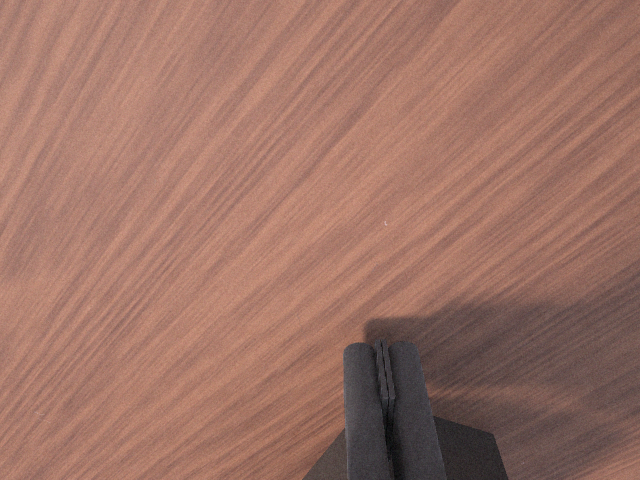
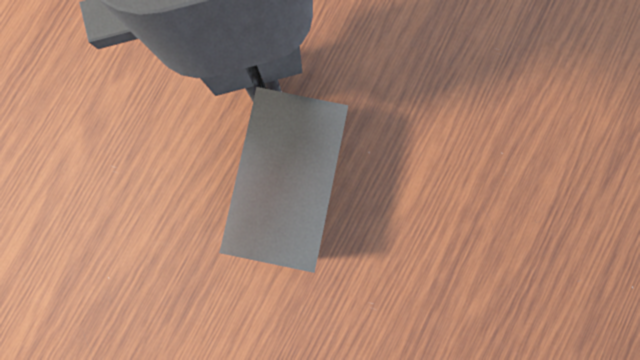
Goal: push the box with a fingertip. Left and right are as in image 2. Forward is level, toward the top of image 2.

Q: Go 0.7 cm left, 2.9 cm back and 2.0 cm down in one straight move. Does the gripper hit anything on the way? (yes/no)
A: yes
